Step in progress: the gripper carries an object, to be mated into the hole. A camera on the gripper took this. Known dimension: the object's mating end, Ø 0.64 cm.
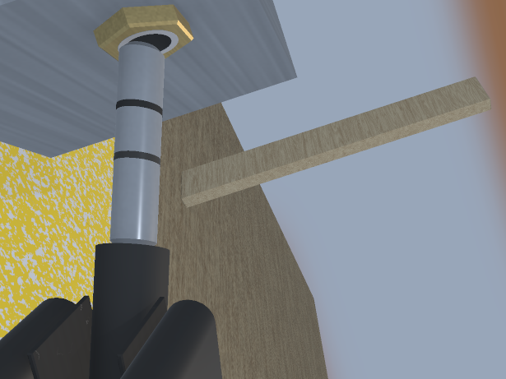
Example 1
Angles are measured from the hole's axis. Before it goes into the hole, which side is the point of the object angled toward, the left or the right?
It's angled toward the right.
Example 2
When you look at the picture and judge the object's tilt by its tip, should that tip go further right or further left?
The tip should go further left.
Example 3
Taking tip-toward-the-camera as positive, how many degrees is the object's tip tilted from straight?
-2.1 degrees
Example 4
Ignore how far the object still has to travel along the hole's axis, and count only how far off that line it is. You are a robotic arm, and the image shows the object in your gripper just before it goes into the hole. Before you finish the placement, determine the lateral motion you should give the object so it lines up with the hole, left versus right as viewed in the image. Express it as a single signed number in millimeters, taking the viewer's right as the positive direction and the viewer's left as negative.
+1.0 mm
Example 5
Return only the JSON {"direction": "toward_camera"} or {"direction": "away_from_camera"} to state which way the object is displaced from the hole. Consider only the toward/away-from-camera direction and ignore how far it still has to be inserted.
{"direction": "toward_camera"}
